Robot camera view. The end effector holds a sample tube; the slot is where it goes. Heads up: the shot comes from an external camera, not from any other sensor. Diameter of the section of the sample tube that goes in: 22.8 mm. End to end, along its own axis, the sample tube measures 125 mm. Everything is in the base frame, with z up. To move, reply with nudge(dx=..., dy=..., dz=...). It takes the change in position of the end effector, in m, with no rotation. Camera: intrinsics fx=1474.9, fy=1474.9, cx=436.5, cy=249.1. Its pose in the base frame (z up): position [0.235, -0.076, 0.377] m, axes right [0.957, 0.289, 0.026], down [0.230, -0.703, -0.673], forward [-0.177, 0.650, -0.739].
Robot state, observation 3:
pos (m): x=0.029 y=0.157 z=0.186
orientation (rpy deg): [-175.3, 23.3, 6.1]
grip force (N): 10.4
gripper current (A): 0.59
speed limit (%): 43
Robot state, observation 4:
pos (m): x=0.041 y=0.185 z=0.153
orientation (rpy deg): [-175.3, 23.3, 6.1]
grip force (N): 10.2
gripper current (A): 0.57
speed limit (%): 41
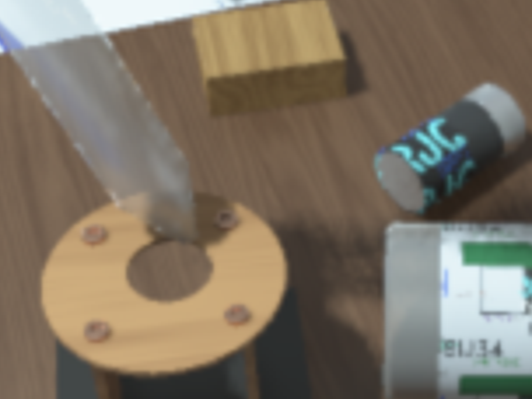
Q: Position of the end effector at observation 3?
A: x=0.029 y=0.157 z=0.186
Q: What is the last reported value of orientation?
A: [-175.3, 23.3, 6.1]
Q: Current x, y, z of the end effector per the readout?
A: x=0.041 y=0.185 z=0.153
